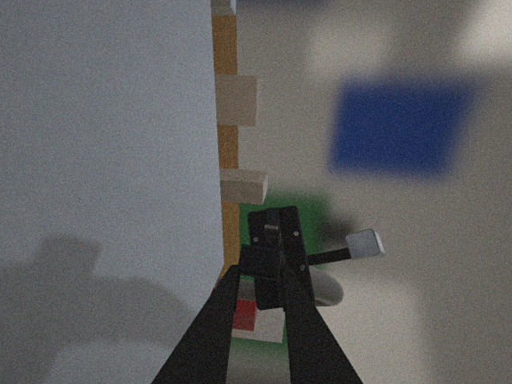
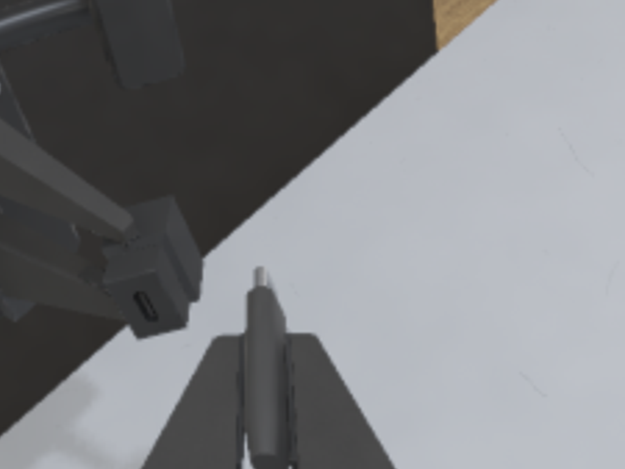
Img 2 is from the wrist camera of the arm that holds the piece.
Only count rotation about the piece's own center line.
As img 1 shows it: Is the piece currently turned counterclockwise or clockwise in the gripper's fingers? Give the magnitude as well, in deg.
19° clockwise
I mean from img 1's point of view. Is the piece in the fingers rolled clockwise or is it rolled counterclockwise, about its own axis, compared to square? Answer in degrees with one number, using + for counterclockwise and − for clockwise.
-19
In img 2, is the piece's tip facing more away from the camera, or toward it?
Away
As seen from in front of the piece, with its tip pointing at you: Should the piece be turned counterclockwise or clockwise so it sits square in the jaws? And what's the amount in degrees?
19° counterclockwise
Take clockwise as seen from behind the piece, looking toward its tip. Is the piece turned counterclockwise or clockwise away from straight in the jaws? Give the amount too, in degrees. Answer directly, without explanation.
19° counterclockwise
